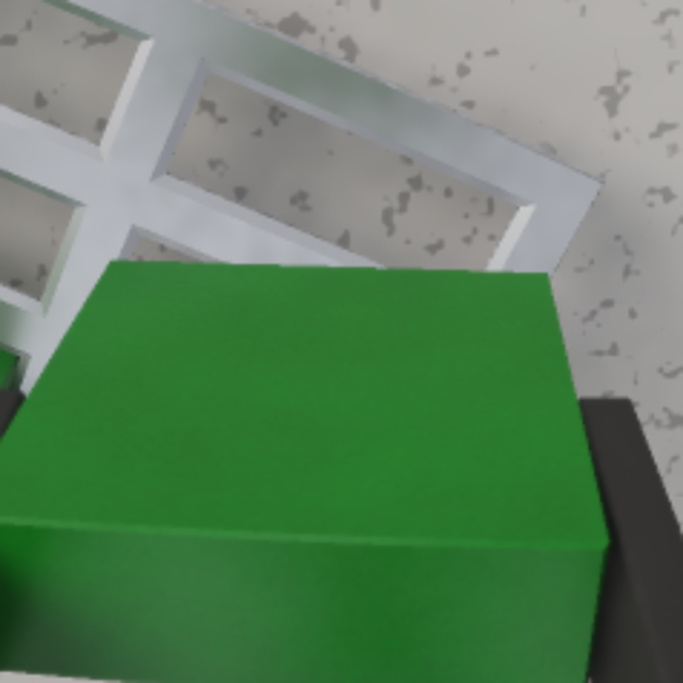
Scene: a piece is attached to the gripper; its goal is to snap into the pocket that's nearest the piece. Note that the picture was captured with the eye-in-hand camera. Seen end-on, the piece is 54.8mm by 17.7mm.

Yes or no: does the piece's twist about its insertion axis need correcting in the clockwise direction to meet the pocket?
Yes
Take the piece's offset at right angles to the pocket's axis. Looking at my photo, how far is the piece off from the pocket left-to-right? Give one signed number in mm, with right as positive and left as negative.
-1 mm
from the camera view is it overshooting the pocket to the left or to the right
to the left
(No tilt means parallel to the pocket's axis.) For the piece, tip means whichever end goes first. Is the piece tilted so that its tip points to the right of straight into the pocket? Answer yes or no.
yes
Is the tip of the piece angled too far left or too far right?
Too far right
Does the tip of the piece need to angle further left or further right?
Further left
